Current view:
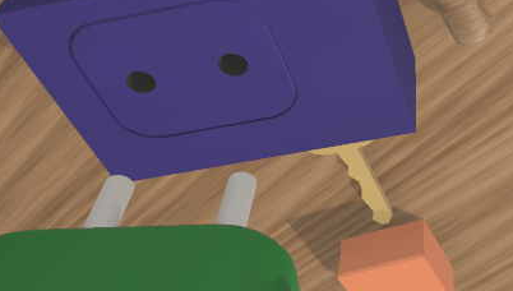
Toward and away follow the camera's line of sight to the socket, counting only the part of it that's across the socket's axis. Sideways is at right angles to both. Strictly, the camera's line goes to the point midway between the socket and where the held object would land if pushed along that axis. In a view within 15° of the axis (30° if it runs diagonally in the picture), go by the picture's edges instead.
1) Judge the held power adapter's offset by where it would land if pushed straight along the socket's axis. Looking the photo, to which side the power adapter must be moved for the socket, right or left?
Left
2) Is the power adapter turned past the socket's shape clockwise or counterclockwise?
clockwise
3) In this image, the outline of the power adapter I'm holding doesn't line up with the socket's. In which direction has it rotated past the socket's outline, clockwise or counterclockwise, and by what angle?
Clockwise, 12°.
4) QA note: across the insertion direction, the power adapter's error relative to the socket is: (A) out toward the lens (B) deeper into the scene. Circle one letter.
A
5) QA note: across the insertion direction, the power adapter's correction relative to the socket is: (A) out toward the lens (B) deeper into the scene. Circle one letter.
B
